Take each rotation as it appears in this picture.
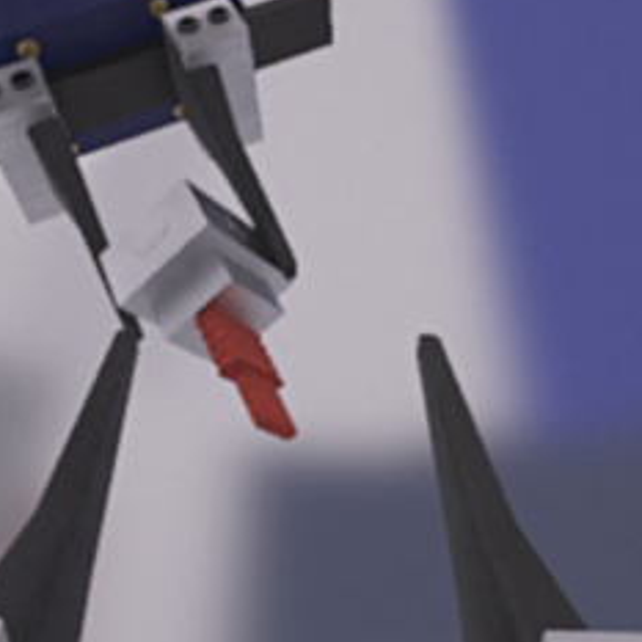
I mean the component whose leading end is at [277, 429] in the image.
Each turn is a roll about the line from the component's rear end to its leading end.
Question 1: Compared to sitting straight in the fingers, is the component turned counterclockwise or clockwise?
Counterclockwise

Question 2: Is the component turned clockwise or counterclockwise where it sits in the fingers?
Counterclockwise
